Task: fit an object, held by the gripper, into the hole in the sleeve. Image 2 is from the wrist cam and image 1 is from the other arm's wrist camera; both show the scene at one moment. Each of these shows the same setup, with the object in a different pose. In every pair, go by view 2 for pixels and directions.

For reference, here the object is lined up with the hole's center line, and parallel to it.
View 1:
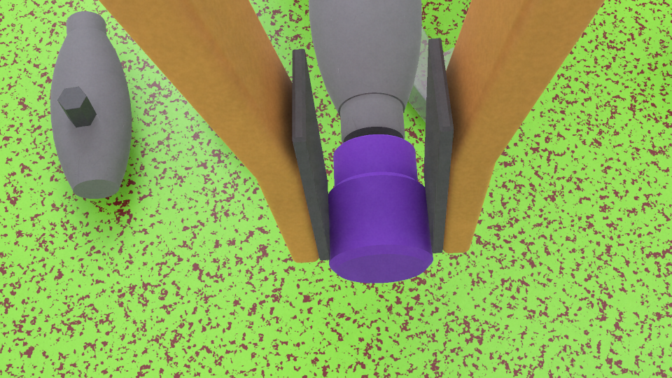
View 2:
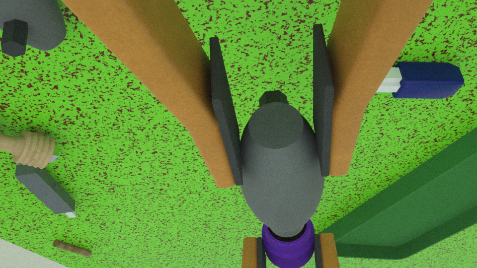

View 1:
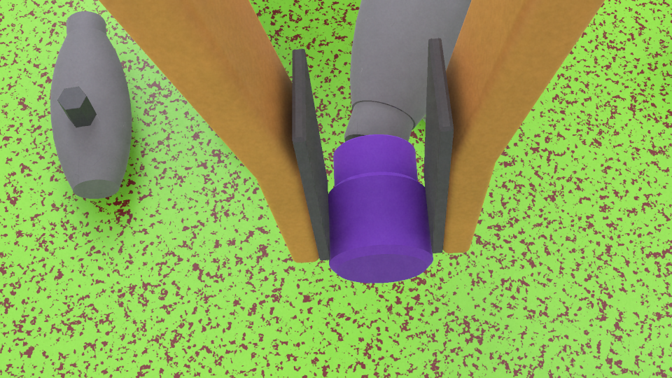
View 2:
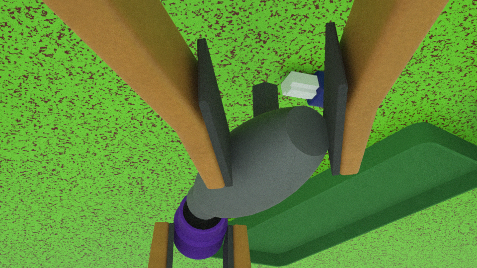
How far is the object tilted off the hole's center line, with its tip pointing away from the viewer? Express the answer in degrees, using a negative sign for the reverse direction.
3
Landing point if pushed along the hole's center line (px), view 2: (202, 204)
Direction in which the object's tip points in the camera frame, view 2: [-0.47, 0.38, 0.80]

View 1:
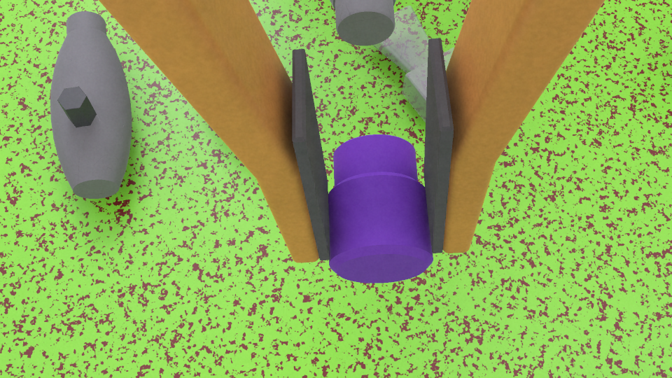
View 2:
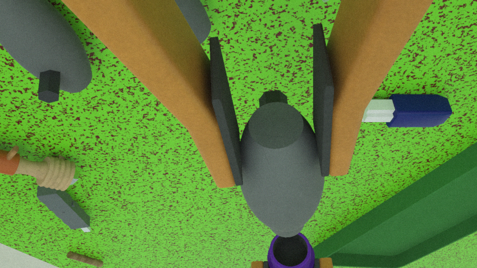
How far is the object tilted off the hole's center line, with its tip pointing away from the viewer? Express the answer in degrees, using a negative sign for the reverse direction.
0
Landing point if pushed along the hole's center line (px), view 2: (289, 248)
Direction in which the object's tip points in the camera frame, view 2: [0.12, 0.51, 0.85]

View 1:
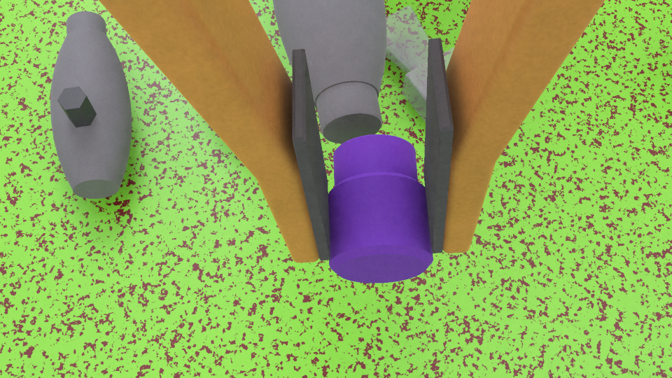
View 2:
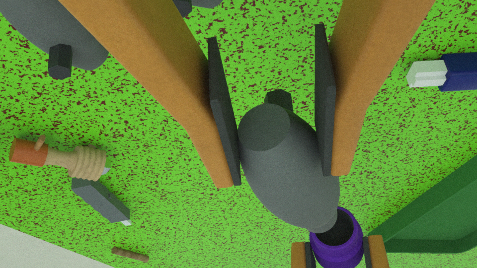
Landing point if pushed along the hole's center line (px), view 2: (321, 223)
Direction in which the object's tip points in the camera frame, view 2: [0.34, 0.47, 0.81]

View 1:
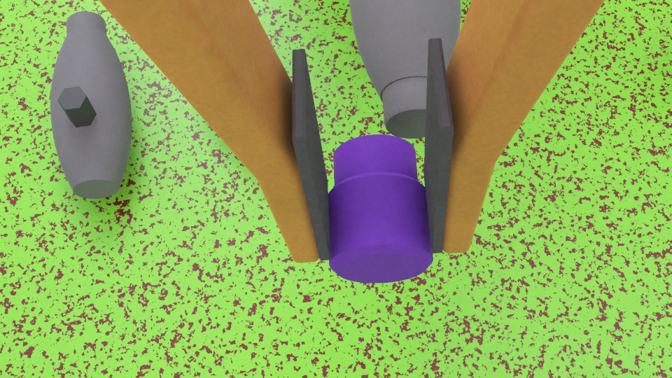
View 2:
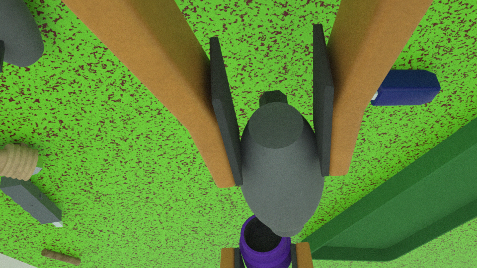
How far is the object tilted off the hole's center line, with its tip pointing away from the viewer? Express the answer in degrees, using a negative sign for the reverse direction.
0
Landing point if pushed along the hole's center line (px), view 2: (287, 227)
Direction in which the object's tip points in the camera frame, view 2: [0.12, 0.51, 0.85]
